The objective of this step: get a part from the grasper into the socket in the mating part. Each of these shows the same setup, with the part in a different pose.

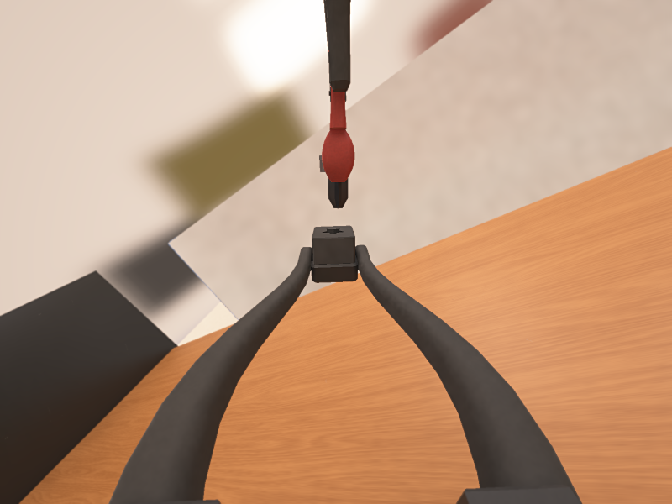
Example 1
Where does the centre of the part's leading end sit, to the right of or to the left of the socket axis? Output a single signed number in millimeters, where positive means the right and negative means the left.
+2.9
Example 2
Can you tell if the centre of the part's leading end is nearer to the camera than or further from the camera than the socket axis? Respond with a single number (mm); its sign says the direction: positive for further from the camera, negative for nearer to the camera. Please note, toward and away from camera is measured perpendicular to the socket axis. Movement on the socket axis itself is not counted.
+1.1
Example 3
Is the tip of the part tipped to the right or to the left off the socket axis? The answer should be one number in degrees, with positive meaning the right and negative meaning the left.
-1
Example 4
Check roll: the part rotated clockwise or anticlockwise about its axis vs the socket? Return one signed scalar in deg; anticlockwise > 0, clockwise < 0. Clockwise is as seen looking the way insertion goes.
0
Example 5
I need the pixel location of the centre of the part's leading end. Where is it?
(338, 207)
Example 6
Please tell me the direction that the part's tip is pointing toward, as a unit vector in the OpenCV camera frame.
[0.01, 0.92, 0.39]

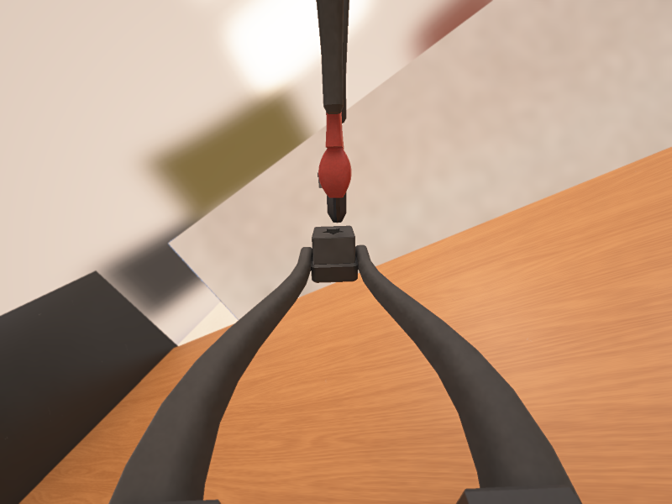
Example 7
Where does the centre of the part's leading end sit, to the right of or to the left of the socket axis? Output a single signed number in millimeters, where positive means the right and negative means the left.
+2.4
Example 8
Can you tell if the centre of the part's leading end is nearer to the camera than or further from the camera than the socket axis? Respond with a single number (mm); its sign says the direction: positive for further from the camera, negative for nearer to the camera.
+0.4
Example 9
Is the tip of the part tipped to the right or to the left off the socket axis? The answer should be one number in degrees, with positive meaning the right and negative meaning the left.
0
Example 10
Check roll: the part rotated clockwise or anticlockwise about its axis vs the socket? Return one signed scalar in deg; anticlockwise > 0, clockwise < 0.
-6
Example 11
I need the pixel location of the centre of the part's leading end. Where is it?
(337, 222)
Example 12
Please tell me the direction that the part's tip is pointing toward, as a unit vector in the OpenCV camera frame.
[0.03, 0.93, 0.37]

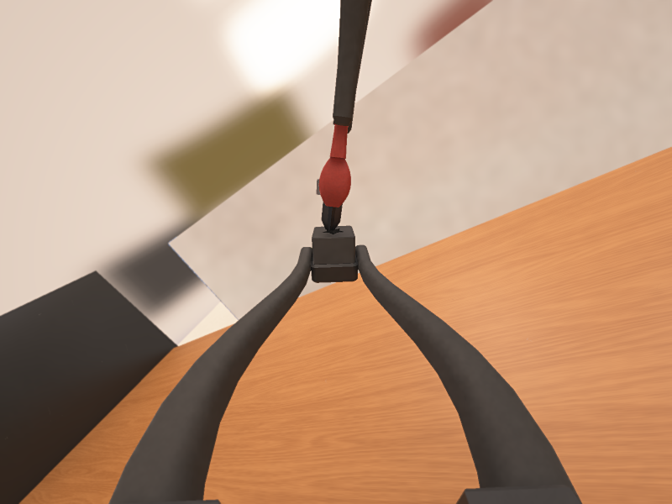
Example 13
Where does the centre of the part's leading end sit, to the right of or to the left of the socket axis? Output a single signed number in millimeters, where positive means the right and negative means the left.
-1.7
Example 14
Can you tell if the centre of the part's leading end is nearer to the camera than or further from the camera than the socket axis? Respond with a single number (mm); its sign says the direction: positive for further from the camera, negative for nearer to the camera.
0.0
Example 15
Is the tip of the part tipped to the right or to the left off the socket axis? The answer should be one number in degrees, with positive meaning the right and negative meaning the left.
-8
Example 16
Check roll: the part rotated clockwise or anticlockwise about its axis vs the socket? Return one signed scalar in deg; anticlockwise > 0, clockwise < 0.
-1
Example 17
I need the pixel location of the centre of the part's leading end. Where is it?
(329, 229)
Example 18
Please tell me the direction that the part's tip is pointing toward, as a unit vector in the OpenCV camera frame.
[-0.12, 0.92, 0.38]

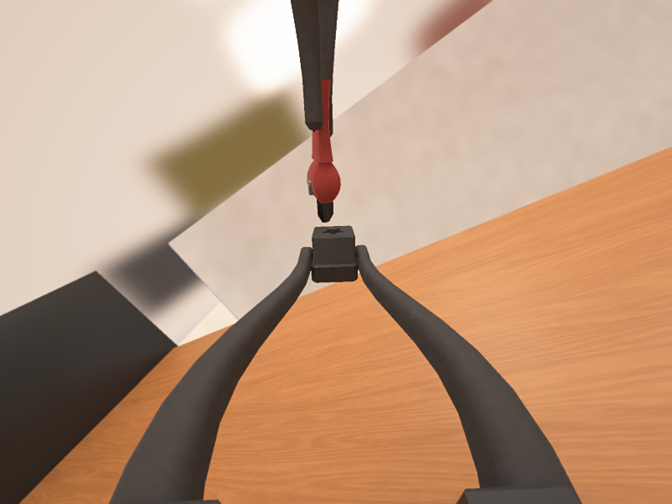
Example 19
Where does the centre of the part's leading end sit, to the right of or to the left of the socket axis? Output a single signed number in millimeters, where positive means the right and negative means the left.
-4.0
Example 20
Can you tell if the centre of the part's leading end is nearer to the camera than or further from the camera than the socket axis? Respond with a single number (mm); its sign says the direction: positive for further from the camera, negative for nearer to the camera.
+20.3
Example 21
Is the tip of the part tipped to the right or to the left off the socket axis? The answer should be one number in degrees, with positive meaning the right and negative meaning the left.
0
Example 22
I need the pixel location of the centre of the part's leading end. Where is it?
(325, 221)
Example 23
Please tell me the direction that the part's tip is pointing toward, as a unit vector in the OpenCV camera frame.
[0.03, 0.86, 0.50]

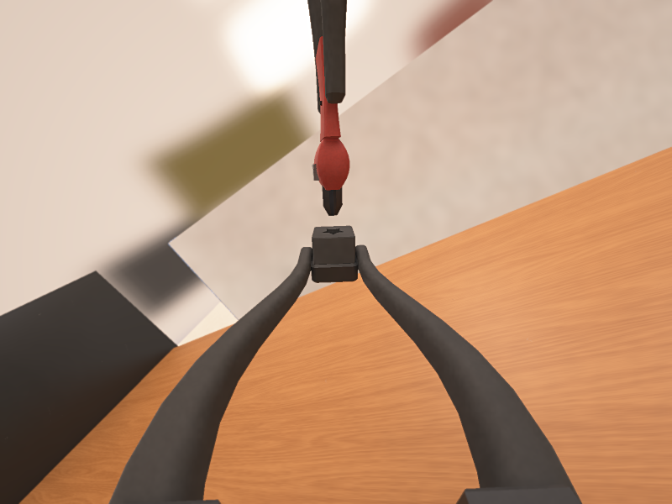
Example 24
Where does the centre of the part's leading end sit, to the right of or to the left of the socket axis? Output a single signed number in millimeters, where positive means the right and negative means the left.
+0.1
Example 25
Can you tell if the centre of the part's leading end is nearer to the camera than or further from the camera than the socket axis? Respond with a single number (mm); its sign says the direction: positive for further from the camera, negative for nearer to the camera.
0.0
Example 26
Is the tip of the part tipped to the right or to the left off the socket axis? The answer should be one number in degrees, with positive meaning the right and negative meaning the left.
0
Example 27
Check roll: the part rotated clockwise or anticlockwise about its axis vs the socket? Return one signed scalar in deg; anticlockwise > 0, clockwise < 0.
+9
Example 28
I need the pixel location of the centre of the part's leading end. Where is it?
(332, 215)
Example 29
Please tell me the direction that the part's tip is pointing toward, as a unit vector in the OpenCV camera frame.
[0.03, 0.93, 0.37]
